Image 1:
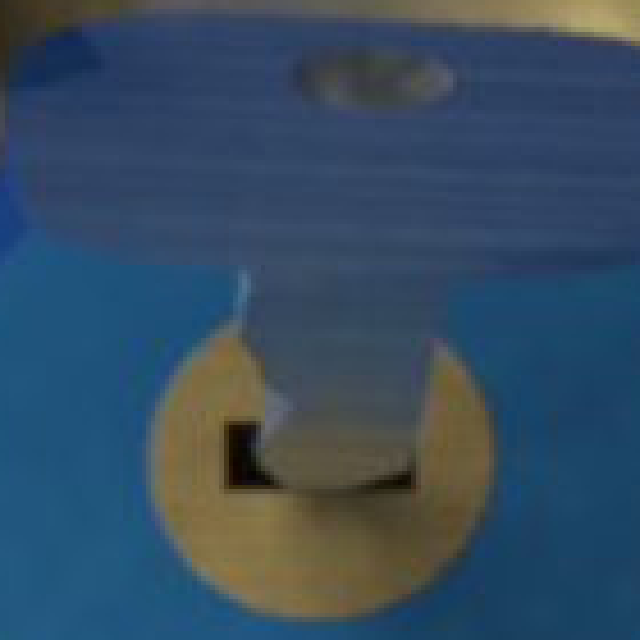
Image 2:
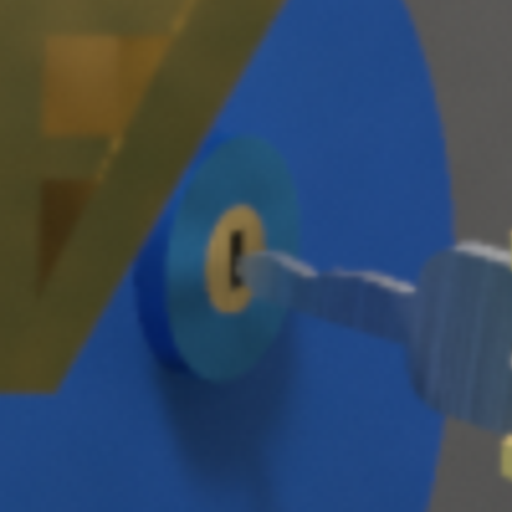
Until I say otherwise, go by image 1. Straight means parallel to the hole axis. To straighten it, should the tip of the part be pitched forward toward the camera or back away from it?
The tip should be pitched forward toward the camera.

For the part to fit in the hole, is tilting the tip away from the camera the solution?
No

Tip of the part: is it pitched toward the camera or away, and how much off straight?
Away, 7°

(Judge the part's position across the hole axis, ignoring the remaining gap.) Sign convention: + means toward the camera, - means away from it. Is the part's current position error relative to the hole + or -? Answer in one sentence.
The error is +.

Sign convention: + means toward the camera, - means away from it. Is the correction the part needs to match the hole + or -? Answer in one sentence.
The correction is -.

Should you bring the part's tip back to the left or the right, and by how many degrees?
The right, 5°

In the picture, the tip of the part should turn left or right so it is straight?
right
